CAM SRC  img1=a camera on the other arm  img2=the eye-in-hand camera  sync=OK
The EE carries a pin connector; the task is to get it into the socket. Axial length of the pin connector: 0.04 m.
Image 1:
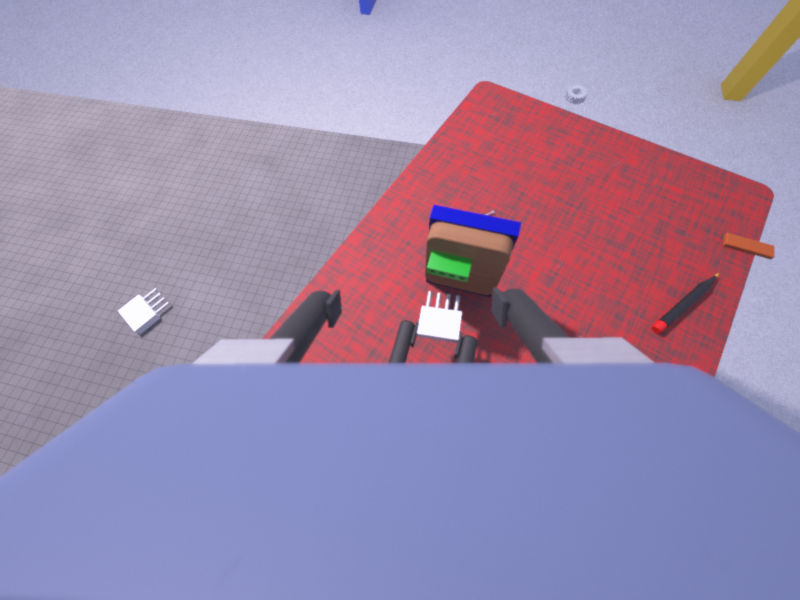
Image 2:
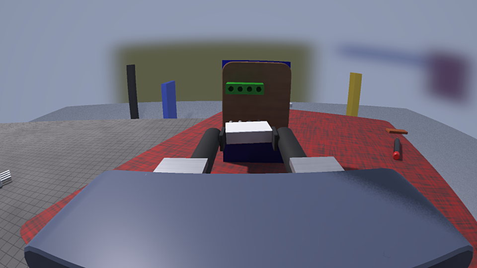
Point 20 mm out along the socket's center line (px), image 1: (441, 297)
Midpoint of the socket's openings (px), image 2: (244, 89)

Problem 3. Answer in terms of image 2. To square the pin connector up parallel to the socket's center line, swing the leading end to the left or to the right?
Right

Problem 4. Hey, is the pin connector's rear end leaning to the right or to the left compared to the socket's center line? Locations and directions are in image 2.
Right
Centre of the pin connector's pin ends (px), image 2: (244, 122)
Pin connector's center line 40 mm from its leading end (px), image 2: (249, 137)
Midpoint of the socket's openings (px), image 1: (447, 275)
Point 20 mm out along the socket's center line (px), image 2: (244, 92)
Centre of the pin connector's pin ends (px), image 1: (444, 294)
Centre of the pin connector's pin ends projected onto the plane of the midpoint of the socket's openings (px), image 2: (244, 120)

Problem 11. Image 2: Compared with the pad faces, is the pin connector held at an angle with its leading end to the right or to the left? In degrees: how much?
Left, 5°

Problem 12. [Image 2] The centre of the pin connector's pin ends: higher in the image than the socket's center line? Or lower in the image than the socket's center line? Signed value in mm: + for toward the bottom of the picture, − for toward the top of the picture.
+28
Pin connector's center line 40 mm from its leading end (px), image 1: (437, 338)
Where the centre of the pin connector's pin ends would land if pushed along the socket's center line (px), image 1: (445, 290)
